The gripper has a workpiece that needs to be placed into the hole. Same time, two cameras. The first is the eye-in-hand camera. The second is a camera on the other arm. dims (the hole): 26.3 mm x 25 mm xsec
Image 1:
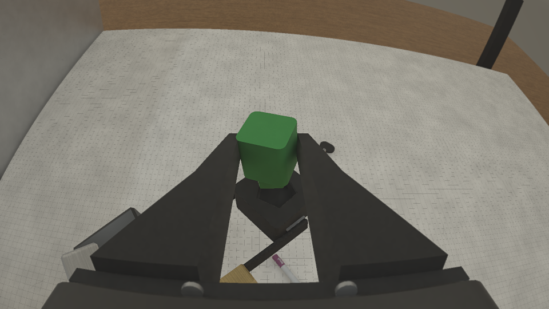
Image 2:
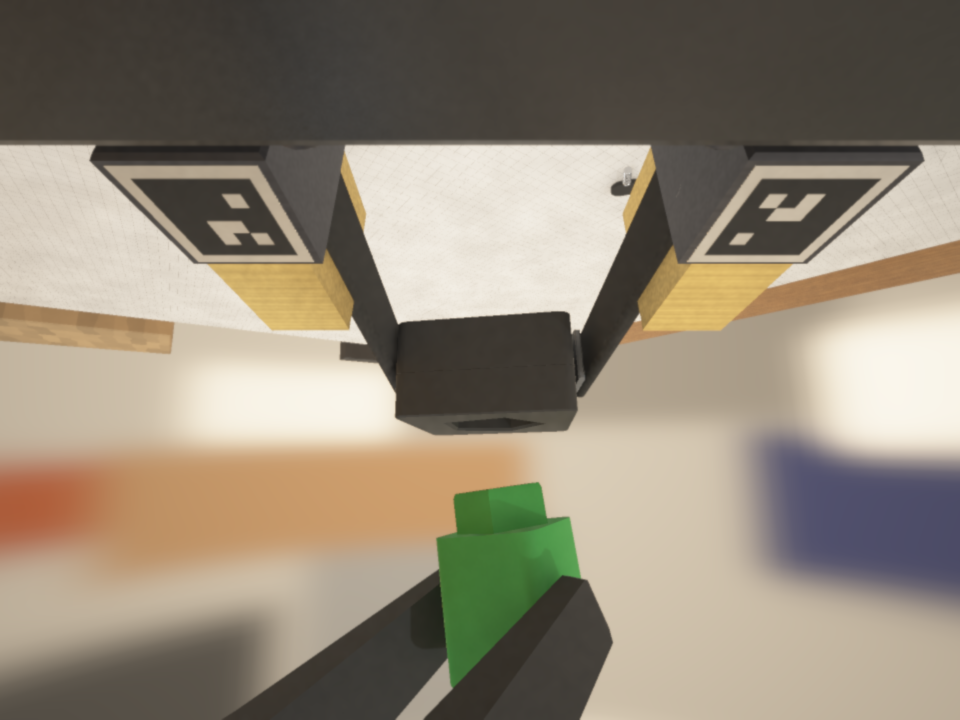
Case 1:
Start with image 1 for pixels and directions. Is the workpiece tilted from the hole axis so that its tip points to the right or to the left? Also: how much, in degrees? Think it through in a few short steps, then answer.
Tip at (272, 176)
30 mm back along its center line: (268, 142)
If it were straight, that would be at (272, 146)
The difference has a component of 4.5 px to the left
At about 1.79 px/mm, that's 4.5 / 1.79 = 2.5 mm
Its tail end leans asin(2.5 / 30) = 5° that way, so its tip points to the right
=> 5° right
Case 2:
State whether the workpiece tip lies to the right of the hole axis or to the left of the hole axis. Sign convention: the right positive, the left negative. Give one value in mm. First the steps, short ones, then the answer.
Tip at (272, 176), hole at (276, 189)
Gap along the axis ≈ 16.3 mm
Pushed straight in, it lands at (272, 190)
Its miss has a component of 3.9 px to the left
Scale that way ≈ 1.48 px/mm
Offset = 3.9 / 1.48 = 2.6 mm
=> -2.6
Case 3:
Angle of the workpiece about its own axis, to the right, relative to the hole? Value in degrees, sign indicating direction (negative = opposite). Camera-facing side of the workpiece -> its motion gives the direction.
25
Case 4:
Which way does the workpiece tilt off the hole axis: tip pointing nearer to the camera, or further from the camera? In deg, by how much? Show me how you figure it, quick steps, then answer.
Tip at (272, 176)
30 mm back along its center line: (268, 142)
If it were straight, that would be at (272, 146)
The difference has a component of 3.5 px further from the camera
At about 1.37 px/mm, that's 3.5 / 1.37 = 2.6 mm
Its tail end leans asin(2.6 / 30) = 5° that way, so its tip points nearer to the camera
=> 5° nearer
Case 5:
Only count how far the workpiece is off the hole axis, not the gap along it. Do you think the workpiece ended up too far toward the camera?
Yes
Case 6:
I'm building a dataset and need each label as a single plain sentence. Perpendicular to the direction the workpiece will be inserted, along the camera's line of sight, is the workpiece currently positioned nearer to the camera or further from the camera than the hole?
It is positioned nearer to the camera.
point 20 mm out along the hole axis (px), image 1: (276, 172)
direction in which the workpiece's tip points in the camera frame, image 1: [0.07, 0.69, 0.72]
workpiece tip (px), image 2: (498, 487)
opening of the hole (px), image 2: (492, 425)
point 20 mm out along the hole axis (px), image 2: (494, 502)
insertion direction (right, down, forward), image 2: [-0.02, -0.96, 0.28]
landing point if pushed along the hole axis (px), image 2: (497, 424)
